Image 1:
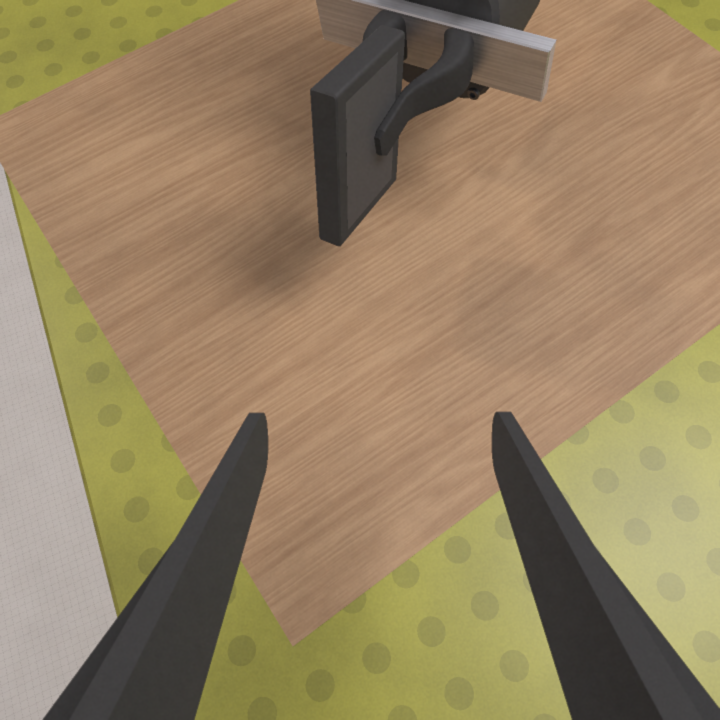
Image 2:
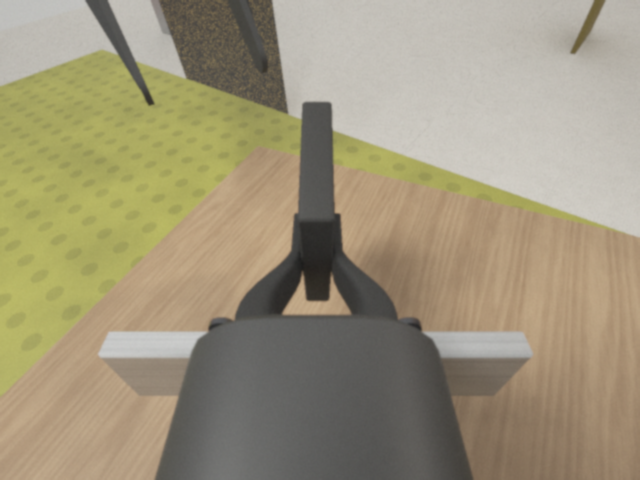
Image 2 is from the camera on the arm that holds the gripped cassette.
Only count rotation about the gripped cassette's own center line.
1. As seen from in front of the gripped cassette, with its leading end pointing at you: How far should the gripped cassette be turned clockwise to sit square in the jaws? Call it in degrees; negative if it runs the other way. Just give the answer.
0
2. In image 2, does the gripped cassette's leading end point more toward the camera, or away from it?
away
